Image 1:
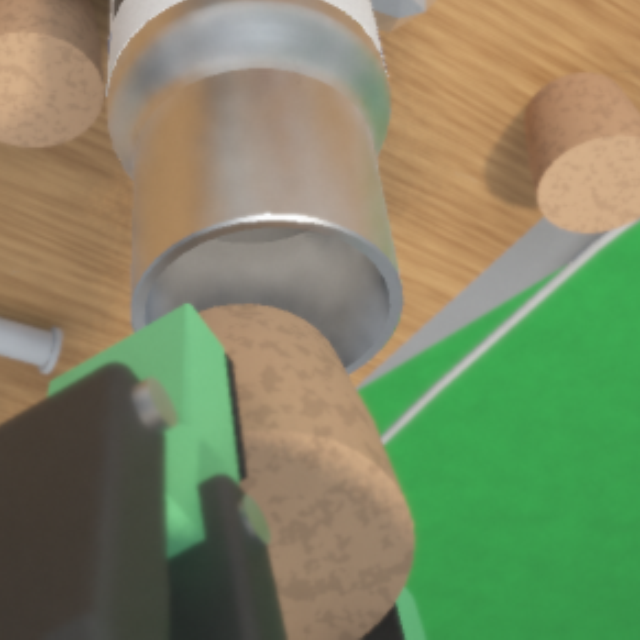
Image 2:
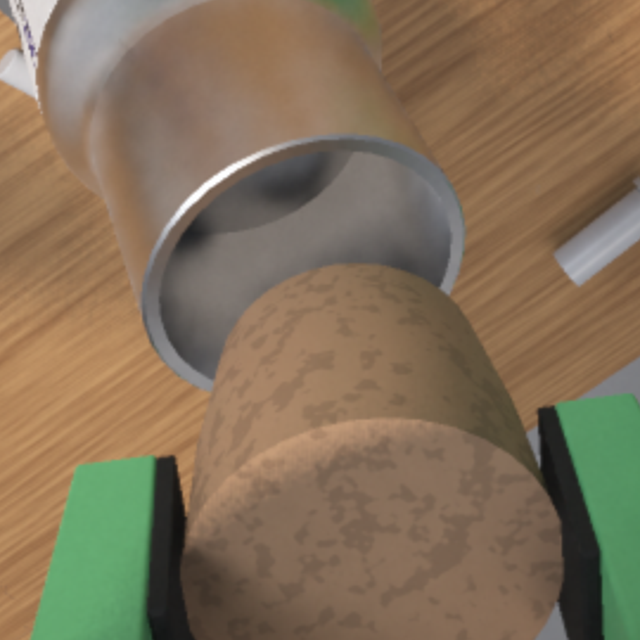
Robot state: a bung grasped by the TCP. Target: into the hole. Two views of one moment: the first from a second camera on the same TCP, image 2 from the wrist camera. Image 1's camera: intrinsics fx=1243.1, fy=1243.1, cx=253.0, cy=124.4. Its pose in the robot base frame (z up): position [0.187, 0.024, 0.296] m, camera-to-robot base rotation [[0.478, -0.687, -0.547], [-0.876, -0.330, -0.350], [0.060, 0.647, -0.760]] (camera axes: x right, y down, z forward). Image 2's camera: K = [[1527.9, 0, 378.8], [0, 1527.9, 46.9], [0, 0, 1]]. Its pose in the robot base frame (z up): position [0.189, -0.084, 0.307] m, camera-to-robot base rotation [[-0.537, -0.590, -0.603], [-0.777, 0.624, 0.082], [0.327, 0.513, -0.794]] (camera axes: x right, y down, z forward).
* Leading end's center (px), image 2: [350, 376]
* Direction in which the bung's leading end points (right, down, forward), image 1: [-0.09, -0.40, 0.91]
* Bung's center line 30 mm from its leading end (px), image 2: [373, 572]
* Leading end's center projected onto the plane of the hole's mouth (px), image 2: [321, 312]
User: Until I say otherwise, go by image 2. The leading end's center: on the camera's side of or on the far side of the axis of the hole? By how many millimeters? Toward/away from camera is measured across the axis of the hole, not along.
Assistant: Far side, 6.0 mm
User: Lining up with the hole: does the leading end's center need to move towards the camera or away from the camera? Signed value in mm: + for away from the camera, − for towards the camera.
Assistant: -6.0
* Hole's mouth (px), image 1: [267, 314]
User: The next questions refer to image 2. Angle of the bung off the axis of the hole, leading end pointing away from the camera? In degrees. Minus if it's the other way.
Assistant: 13
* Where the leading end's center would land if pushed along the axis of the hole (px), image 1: [234, 333]
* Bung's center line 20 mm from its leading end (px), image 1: [251, 495]
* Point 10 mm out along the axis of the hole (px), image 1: [272, 371]
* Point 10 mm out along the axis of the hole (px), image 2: [336, 335]
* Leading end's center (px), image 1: [238, 395]
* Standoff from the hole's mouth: 10.7 mm
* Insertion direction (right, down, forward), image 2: [-0.33, -0.51, 0.79]
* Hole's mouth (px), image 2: [309, 276]
